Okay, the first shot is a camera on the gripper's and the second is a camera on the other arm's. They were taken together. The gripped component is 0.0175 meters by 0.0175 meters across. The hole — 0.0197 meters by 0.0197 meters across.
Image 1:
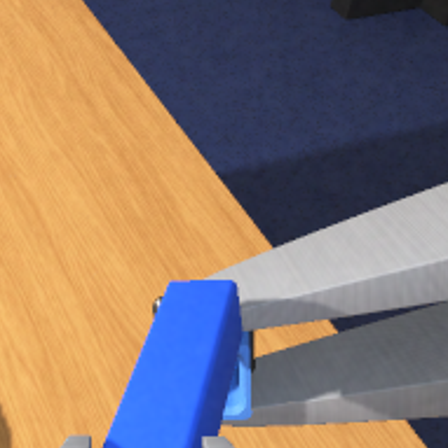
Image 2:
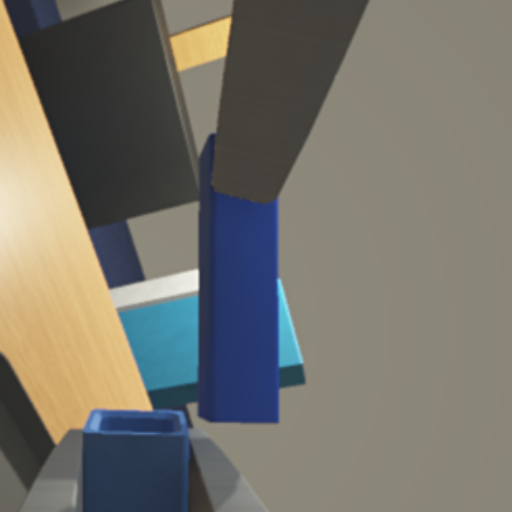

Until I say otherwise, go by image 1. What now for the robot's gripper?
Tilt the gripped component's back end 9 degrees right, pivoting on its tip. Turn it 4 degrees clockwise, as seen from its back end. Move the gripped component 25 mm to the far side. Then push it straight in.

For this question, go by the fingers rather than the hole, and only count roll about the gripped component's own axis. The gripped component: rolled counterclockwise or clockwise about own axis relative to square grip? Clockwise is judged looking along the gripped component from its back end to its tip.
Counterclockwise

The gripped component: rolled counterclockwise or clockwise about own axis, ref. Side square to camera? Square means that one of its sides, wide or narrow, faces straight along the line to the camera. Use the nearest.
Counterclockwise
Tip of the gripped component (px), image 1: (205, 309)
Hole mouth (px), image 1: (202, 383)
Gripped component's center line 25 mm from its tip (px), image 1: (186, 370)
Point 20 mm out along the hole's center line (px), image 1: (200, 434)
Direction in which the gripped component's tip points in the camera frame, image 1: [0.25, -0.56, 0.79]
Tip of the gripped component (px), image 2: (236, 420)
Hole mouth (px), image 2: (136, 420)
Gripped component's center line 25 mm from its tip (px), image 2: (236, 322)
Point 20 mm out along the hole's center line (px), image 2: (137, 344)
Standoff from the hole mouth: 1 mm
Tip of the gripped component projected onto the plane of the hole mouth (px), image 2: (236, 425)
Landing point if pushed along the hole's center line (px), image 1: (206, 305)
